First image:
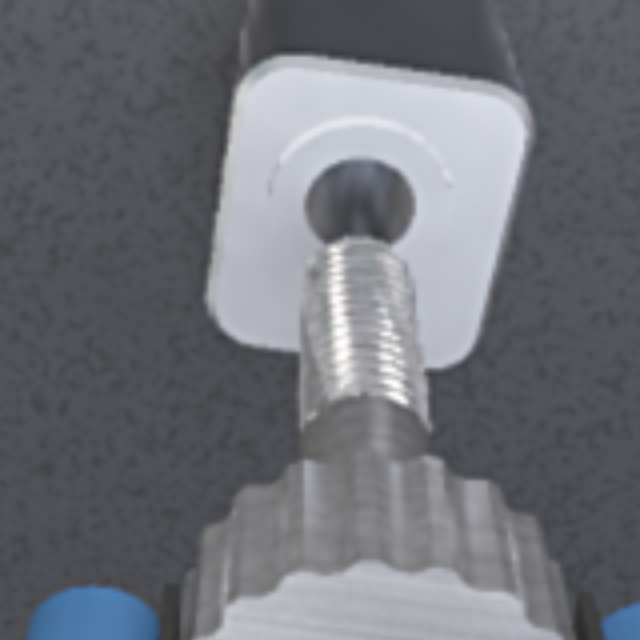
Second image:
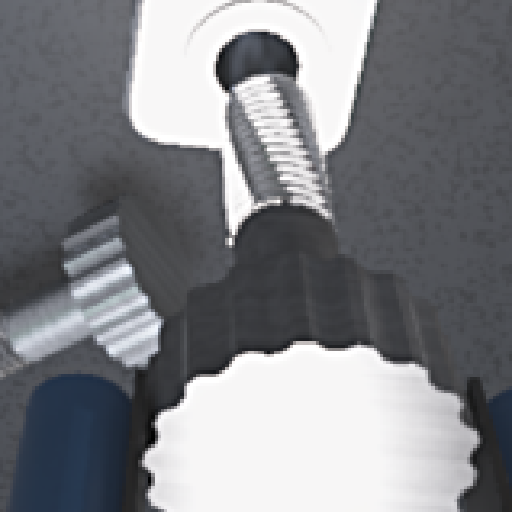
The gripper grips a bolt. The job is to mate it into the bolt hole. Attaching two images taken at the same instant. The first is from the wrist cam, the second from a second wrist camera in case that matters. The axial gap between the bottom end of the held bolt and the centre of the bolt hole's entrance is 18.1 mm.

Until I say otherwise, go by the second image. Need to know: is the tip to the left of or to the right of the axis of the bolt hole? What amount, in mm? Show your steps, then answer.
Tip at [267, 110], bolt hole at [257, 67]
Gap along the axis ≈ 18.1 mm
Pushed straight in, it lands at [261, 57]
Its miss has a component of 5.6 px right
Scale that way ≈ 5.36 px/mm
Offset = 5.6 / 5.36 = 1.0 mm
=> Right, 1.0 mm
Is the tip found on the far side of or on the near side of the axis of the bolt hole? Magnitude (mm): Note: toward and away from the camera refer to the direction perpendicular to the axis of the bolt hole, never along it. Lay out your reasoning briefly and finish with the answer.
The second image: tip at [267, 110], bolt hole at [257, 67]
The first image: tip at [357, 283], bolt hole at [360, 207]
Let g be the gap along the axis, d the offset away from the second image's camera, and s the offset to the right in the second image
s ≈ 1.0 mm
In the second image it looks 7.5 mm out along the axis: 0.51 g + 0.86 d = 7.5
In the first image it looks 10.7 mm out along the axis: 0.49 g - 0.87 d + 0.03 s = 10.7
Solving: g = 18.1 mm, d = -2.0 mm
=> Near side, 2.0 mm
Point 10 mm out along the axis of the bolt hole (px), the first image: [362, 240]
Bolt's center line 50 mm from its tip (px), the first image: [369, 527]
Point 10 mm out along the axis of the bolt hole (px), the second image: [260, 96]
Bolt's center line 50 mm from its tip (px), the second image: [292, 311]
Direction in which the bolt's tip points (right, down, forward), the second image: [0.00, -0.47, 0.88]
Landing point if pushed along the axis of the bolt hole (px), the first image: [354, 219]
